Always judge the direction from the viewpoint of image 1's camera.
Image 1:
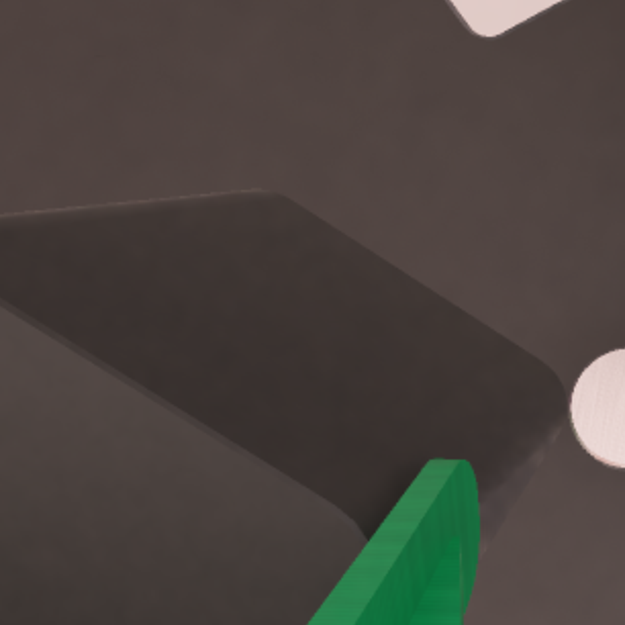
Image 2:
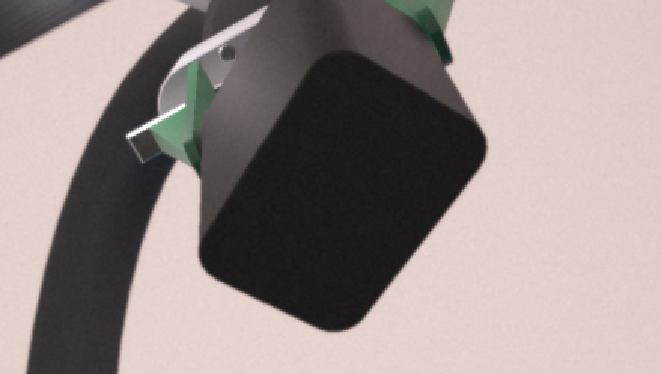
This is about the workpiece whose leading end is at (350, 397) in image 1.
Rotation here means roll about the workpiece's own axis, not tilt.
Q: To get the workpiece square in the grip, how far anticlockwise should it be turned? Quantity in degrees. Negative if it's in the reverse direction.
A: 31.3
